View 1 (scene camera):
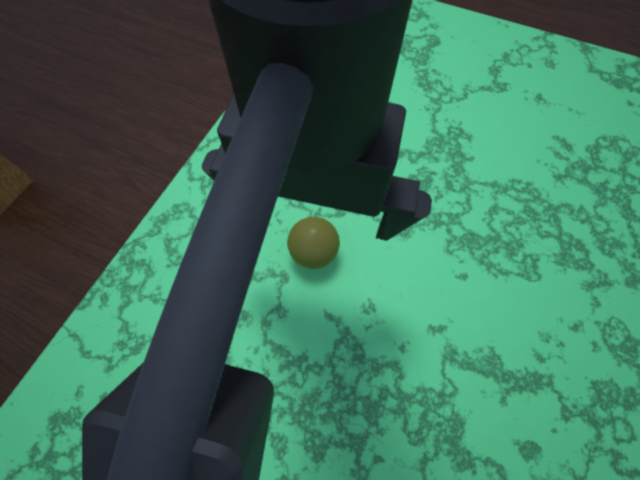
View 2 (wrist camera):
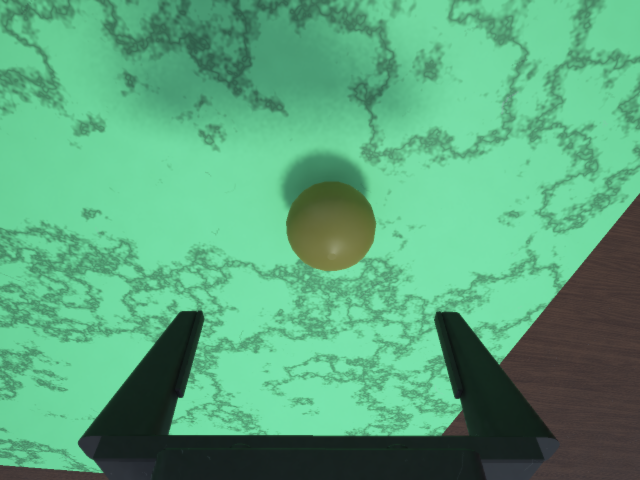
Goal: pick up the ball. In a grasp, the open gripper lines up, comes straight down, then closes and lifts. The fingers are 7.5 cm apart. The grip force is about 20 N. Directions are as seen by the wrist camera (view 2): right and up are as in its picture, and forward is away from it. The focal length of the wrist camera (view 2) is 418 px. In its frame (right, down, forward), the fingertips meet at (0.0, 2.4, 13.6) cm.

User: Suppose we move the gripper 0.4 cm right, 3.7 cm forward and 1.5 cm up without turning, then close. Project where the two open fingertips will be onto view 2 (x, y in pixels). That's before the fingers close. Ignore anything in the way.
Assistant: (237, 261) and (419, 262)

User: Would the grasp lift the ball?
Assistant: No.

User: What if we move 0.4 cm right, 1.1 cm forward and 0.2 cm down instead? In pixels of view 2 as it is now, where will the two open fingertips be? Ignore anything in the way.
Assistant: (225, 313) and (438, 313)

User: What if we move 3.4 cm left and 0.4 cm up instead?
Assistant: (98, 300) and (329, 301)
